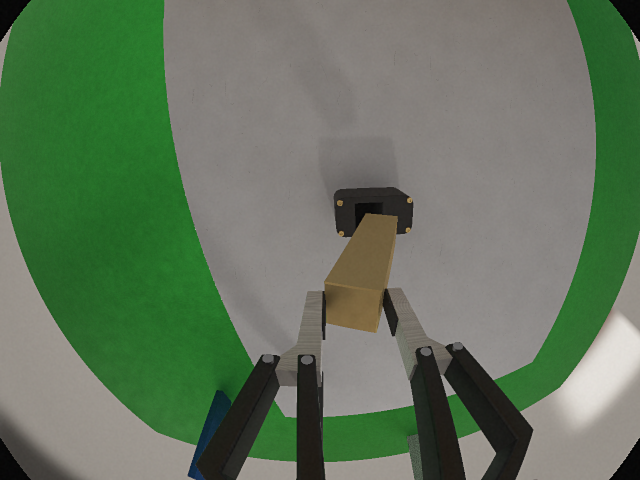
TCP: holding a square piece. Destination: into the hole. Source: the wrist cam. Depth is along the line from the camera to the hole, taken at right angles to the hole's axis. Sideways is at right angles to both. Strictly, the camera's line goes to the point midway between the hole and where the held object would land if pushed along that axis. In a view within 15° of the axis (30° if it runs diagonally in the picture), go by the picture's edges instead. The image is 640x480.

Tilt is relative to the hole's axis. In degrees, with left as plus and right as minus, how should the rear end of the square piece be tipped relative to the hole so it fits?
-17°
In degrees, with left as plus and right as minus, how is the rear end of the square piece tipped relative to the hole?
+17°
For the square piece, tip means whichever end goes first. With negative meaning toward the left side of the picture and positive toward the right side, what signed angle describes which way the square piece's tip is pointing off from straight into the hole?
+17°
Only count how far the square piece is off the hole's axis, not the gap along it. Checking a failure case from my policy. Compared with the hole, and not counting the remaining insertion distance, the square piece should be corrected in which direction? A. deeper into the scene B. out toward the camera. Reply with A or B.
B
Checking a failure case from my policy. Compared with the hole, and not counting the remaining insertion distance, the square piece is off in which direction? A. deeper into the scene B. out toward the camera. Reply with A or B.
A
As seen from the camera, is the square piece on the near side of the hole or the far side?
far
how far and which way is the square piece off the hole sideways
4 mm right
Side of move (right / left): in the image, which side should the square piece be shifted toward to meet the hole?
Left
